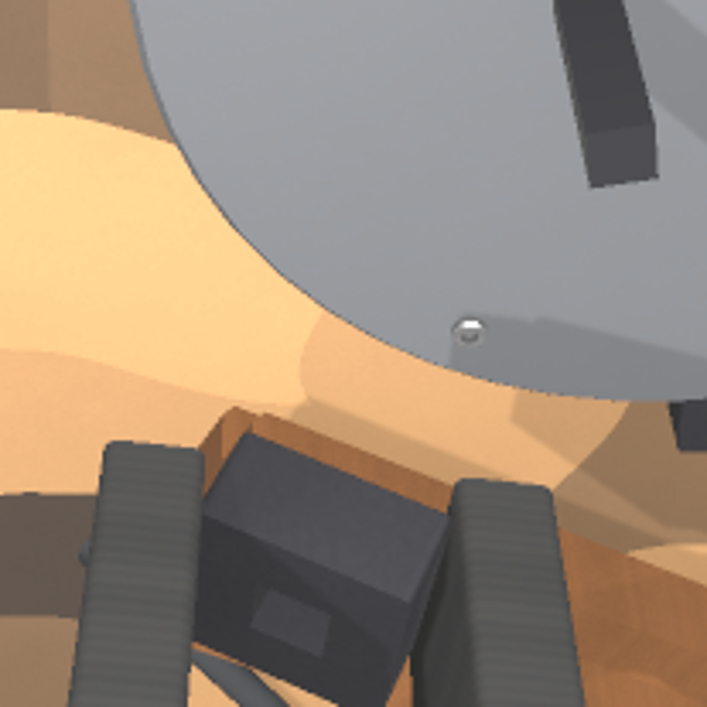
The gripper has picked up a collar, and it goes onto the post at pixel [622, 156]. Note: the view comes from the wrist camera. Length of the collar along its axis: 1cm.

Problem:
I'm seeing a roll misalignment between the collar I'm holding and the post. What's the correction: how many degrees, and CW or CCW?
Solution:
18° CCW
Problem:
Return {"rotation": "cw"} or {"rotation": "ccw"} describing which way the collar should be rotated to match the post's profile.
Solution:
{"rotation": "ccw"}
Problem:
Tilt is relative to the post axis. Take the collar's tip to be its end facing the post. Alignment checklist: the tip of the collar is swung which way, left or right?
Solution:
right
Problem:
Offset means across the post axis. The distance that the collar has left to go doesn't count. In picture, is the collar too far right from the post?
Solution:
No
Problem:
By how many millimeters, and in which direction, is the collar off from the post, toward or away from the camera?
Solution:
19.9 mm away from the camera
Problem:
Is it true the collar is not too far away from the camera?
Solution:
No
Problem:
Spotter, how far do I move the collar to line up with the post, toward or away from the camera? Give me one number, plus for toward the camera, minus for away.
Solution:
+19.9 mm
